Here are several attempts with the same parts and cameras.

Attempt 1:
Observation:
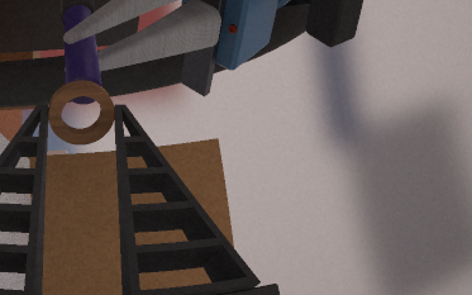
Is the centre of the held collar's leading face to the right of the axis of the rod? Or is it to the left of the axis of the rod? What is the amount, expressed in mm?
left, 2 mm

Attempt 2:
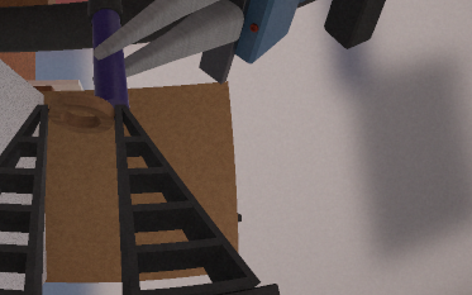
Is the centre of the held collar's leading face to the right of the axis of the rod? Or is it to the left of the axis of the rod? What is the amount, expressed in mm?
left, 10 mm

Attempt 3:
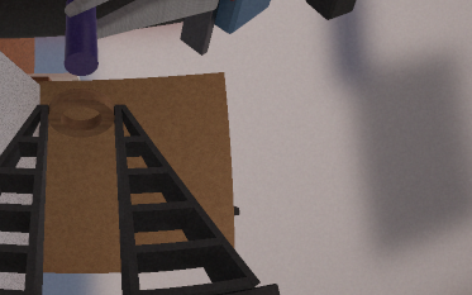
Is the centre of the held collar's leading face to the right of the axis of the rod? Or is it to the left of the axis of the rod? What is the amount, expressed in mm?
0 mm

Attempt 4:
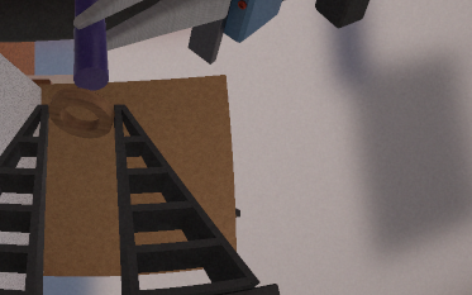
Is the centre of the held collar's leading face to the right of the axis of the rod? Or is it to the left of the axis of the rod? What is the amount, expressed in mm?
left, 3 mm

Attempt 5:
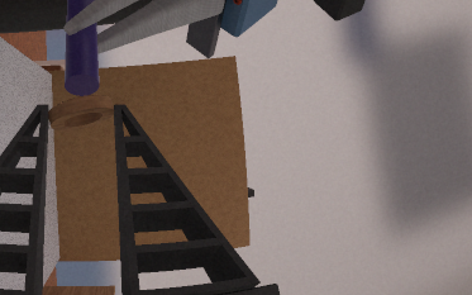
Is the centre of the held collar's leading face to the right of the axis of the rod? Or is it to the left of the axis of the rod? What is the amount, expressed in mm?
left, 1 mm

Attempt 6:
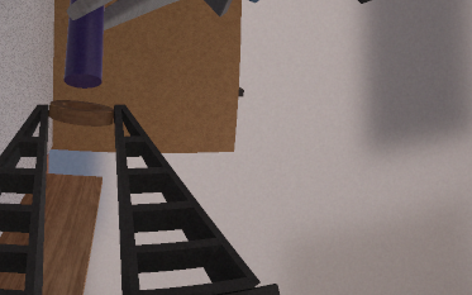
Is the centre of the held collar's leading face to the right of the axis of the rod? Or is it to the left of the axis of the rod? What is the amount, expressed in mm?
0 mm

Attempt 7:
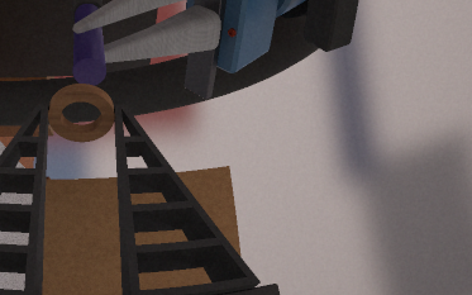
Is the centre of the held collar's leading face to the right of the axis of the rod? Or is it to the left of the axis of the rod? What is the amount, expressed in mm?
left, 3 mm

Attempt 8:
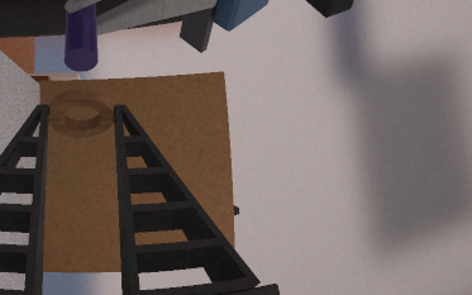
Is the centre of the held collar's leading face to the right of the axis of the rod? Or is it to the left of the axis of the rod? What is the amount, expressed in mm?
0 mm
